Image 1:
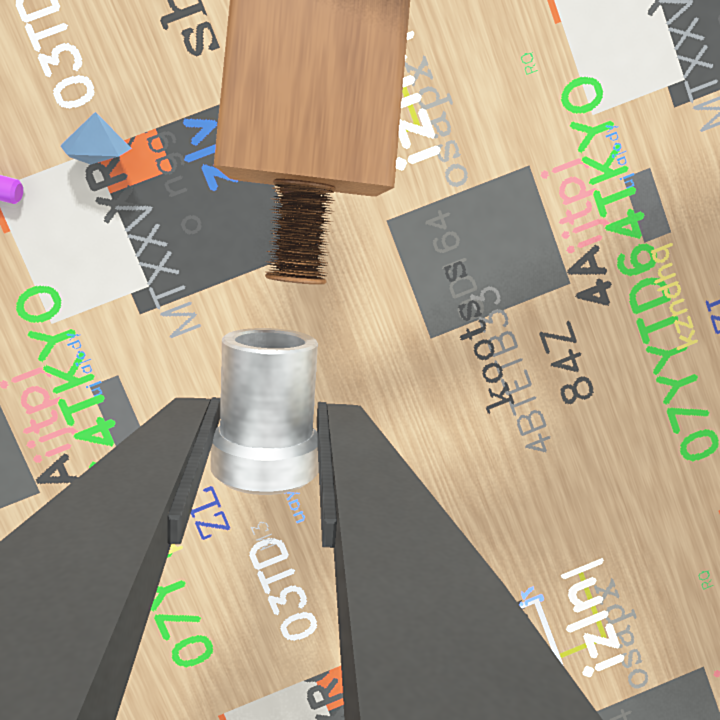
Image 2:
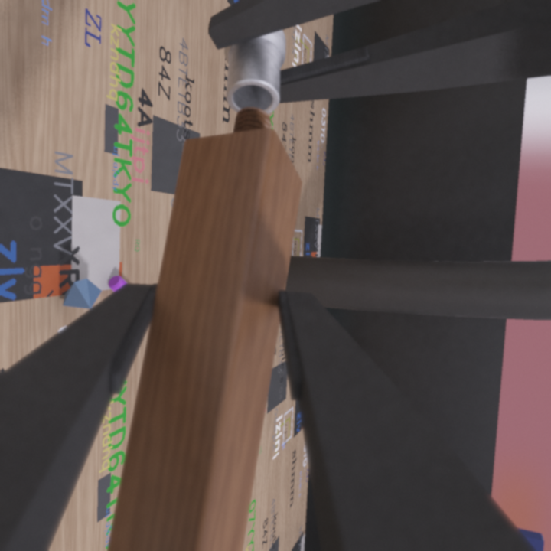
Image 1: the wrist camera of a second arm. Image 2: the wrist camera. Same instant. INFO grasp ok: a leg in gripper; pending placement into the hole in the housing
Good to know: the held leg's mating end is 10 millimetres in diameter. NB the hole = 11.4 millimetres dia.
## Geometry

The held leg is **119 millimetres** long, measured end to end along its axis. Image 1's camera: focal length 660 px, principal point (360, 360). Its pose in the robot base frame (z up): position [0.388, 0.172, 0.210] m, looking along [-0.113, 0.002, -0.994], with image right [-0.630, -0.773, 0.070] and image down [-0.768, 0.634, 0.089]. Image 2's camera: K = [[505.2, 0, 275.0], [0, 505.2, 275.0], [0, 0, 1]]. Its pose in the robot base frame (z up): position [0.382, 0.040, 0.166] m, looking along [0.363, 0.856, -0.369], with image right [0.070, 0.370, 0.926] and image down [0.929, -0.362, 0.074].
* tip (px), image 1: (295, 281)
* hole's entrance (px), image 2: (252, 100)

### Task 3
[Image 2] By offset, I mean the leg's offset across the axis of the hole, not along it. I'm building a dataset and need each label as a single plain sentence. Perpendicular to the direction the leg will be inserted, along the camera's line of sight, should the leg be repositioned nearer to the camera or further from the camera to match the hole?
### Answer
It should be repositioned further from the camera.

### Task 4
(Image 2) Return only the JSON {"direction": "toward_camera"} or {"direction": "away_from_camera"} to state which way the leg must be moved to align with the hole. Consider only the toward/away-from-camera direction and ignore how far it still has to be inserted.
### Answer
{"direction": "away_from_camera"}
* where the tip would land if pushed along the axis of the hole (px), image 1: (292, 343)
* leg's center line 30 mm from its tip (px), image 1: (314, 78)
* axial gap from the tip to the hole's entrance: 10.0 mm
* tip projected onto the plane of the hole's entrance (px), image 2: (255, 89)
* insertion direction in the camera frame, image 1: [-0.07, 0.96, 0.27]
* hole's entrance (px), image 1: (270, 338)
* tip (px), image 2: (253, 118)
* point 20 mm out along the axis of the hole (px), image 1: (275, 213)
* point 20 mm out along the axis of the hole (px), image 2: (249, 157)
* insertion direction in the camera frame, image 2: [0.02, -0.93, 0.38]
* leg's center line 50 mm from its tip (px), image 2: (224, 286)
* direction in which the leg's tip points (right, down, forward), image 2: [0.12, -0.92, 0.38]

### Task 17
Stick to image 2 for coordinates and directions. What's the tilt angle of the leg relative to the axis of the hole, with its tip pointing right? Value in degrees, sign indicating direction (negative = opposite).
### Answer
+6

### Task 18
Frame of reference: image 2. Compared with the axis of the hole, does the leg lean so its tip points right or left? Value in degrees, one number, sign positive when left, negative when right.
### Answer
-6

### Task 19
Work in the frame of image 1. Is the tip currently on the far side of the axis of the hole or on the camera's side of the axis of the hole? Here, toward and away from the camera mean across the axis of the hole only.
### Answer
camera's side
